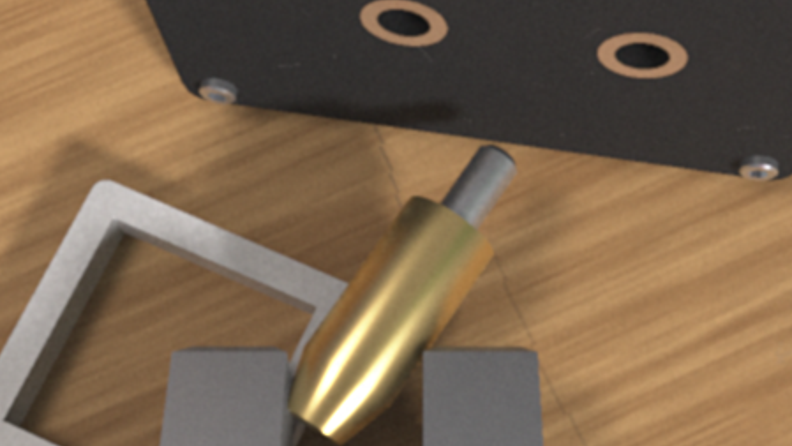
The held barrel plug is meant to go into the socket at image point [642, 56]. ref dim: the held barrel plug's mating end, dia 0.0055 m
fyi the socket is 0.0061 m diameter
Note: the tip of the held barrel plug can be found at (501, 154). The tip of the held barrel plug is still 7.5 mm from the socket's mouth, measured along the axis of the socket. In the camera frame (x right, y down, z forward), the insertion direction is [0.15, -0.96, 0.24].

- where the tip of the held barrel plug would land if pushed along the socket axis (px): (509, 97)
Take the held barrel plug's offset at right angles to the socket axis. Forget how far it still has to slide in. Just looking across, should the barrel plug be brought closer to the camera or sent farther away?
closer
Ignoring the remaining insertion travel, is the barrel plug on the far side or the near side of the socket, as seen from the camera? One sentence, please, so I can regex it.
It is on the far side.
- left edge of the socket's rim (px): (614, 53)
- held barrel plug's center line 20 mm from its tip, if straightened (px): (478, 313)
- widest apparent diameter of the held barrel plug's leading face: 32 px
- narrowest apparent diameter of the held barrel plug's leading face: 11 px
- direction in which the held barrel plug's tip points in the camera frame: [0.56, -0.81, 0.18]
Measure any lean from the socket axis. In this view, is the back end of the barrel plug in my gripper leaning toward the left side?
Yes
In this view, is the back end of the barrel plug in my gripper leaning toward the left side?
Yes
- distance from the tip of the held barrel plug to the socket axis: 19.8 mm
